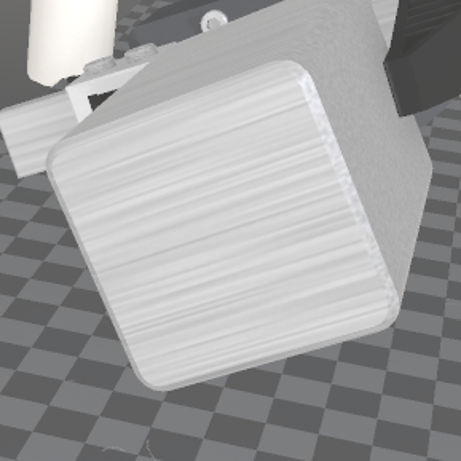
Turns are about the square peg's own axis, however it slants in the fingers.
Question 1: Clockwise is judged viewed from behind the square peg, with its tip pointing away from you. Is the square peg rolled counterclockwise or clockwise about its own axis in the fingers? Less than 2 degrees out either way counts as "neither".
Clockwise
